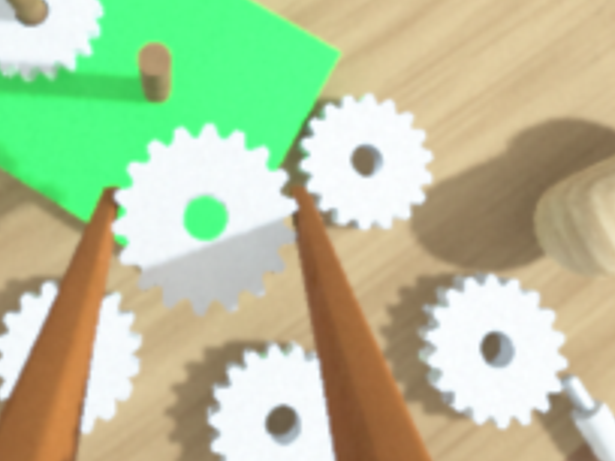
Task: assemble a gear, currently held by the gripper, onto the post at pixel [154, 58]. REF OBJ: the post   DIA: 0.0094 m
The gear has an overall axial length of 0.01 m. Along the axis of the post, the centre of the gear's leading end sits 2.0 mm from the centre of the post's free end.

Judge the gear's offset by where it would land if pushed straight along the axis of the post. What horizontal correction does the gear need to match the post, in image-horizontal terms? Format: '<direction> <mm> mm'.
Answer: left 13.6 mm
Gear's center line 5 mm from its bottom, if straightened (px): [206, 219]
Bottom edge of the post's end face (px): [153, 75]
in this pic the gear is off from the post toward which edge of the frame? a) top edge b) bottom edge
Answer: b
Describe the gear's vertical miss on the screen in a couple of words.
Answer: Too far down
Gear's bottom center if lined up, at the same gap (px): [154, 56]
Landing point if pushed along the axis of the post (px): [204, 219]
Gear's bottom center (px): [205, 219]
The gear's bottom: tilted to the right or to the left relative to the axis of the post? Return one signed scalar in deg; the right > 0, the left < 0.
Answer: 3
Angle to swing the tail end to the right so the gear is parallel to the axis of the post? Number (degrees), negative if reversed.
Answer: 3
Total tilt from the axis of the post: 5°
